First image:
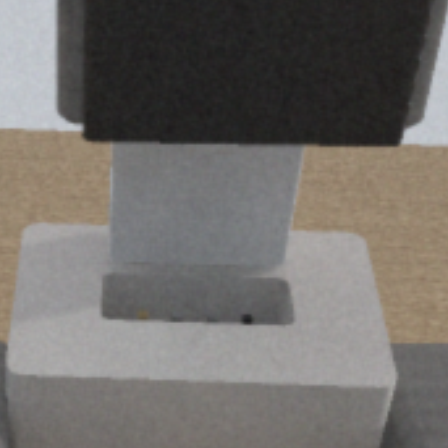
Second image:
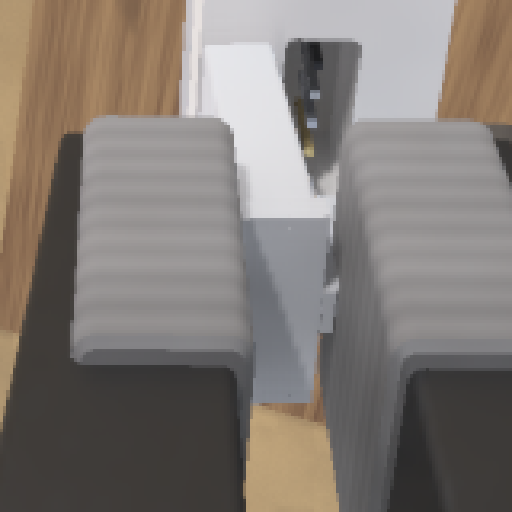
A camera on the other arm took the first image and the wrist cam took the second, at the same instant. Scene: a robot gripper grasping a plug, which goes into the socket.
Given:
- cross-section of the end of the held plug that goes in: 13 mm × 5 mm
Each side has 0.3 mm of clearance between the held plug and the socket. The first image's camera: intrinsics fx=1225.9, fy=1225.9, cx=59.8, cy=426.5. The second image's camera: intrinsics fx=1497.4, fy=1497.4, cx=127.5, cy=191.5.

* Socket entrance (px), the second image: (315, 120)
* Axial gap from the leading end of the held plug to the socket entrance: 0.3 mm
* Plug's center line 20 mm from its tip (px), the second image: (268, 280)
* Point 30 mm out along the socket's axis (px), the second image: (365, 385)
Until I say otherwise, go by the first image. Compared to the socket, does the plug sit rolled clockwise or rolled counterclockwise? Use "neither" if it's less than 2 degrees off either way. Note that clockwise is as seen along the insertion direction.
neither
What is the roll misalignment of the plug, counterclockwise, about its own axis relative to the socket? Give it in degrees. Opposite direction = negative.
1.0
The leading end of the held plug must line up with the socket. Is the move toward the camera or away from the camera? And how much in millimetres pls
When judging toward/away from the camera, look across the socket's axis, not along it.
Toward, 6.2 mm
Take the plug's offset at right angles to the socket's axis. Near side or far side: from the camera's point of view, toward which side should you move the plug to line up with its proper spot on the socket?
Near side
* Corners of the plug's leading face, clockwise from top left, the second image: (203, 42), (272, 41), (261, 191), (196, 192)
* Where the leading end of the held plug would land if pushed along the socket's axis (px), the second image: (233, 117)
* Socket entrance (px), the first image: (196, 298)
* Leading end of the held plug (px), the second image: (233, 119)
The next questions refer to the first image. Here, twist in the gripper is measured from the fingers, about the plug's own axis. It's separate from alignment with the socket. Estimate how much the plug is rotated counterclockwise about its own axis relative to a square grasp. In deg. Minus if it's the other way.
0.0
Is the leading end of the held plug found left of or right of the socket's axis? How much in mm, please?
Left, 0.5 mm
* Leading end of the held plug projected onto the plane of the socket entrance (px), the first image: (194, 248)
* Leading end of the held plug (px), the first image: (195, 245)
